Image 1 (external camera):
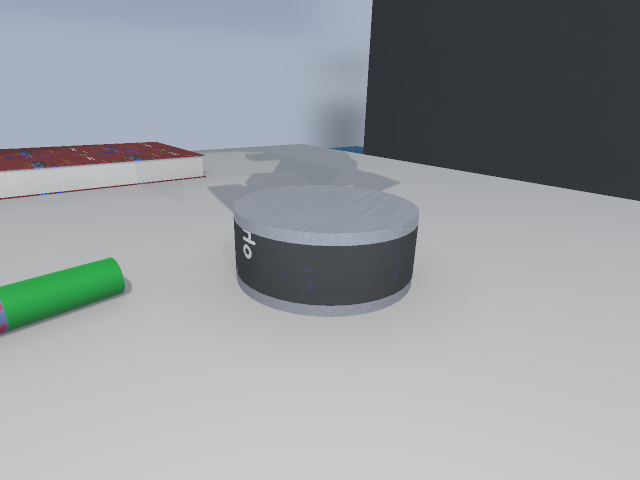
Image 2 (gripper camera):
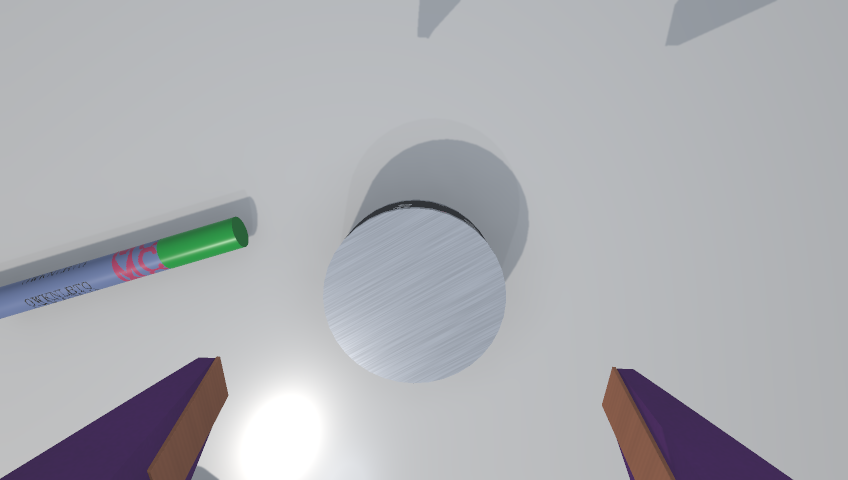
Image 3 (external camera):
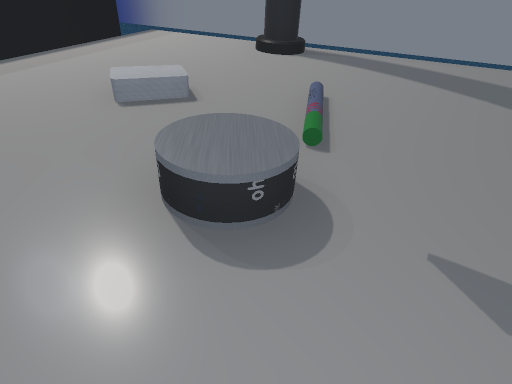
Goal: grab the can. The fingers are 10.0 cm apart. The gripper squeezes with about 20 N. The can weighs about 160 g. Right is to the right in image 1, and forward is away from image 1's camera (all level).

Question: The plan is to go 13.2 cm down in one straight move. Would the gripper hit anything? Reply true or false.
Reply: true
